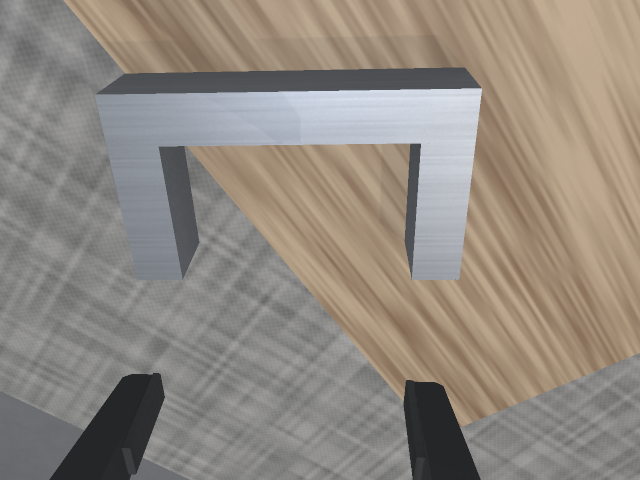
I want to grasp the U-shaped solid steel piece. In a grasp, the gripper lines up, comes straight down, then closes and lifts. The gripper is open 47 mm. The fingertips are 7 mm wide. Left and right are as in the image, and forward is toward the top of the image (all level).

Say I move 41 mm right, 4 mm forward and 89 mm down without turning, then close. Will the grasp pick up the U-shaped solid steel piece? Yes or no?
Yes

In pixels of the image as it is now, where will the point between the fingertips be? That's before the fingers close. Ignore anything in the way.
(434, 184)

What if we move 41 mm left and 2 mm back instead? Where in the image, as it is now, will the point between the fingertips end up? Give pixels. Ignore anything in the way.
(75, 388)

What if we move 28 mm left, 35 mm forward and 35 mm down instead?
(166, 152)

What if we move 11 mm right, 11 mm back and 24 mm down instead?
(339, 350)

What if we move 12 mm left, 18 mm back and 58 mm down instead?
(263, 288)

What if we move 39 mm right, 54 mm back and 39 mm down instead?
(430, 429)

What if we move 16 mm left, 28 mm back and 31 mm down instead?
(239, 380)
